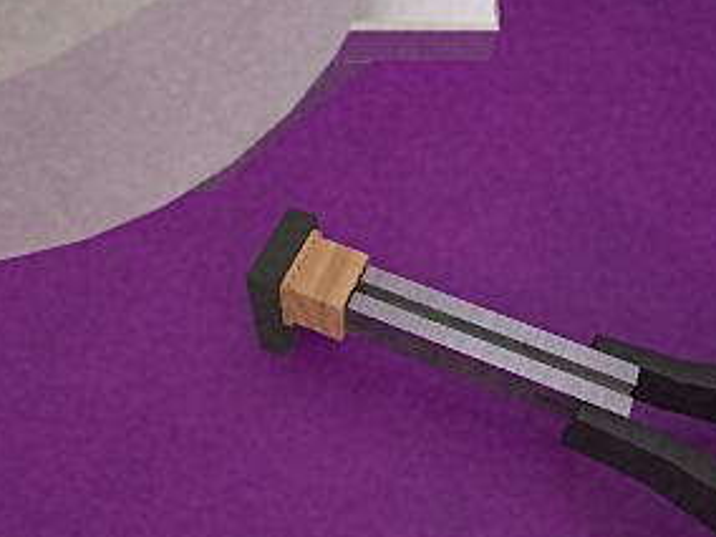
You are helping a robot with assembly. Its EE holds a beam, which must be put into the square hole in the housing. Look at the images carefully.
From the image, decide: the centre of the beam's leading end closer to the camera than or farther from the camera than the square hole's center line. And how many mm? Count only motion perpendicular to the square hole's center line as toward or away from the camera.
Hard to tell from this view: somewhere between 5.0 mm closer and 17.0 mm farther. A closer look or another angle would help.
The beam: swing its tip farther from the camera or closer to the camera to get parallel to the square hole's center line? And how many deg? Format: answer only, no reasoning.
0 degrees
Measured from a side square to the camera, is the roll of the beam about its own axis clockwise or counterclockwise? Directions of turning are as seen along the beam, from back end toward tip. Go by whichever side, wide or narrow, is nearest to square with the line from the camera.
Clockwise
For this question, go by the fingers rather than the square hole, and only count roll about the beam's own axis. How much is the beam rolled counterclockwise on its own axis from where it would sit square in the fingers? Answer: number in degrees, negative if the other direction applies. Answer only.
7
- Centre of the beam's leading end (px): [357, 299]
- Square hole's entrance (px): [354, 298]
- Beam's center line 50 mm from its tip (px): [483, 348]
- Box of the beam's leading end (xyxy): [346, 265, 368, 333]
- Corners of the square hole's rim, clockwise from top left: [366, 263], [364, 291], [343, 332], [344, 306]
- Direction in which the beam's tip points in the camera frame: [-0.91, -0.34, 0.22]
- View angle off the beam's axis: 80 degrees
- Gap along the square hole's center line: 1.1 mm
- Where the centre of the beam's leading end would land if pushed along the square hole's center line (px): [354, 298]
